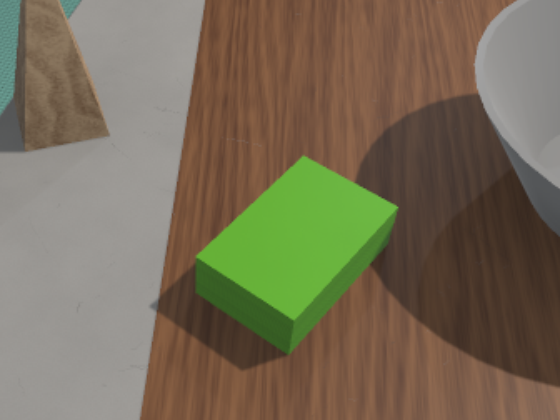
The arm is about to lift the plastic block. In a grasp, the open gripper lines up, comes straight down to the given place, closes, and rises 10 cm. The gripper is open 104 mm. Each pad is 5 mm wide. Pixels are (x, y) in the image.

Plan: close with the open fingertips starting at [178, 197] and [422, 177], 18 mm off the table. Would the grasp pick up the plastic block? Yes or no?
No
